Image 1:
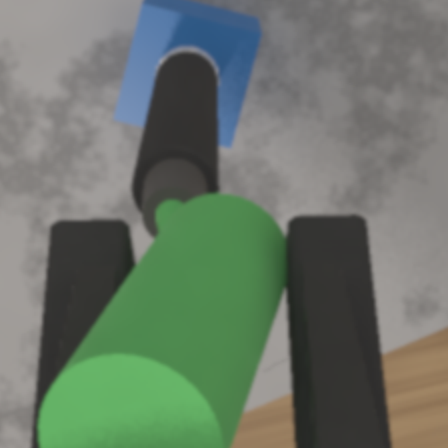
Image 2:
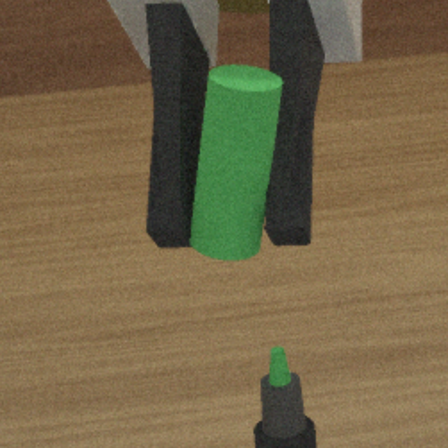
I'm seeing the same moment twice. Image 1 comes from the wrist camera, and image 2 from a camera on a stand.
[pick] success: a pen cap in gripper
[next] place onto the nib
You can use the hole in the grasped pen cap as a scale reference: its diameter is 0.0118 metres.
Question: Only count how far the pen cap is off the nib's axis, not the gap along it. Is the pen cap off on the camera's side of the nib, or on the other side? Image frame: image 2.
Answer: the camera's side

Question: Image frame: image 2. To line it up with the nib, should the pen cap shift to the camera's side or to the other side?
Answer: the other side

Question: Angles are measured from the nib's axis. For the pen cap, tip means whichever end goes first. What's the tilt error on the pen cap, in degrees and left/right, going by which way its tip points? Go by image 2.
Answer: 12° left

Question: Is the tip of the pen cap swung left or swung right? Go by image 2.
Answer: It's swung left.

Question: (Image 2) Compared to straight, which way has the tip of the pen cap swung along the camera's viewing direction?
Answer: Away from the camera

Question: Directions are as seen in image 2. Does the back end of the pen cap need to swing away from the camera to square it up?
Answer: Yes

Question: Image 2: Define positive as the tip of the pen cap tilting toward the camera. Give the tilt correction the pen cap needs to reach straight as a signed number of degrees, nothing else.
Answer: 3

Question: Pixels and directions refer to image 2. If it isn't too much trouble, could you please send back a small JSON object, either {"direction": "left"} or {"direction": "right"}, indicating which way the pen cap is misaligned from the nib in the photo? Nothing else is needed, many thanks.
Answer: {"direction": "left"}

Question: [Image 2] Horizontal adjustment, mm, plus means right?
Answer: 10 mm

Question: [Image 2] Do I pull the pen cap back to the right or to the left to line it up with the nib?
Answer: right
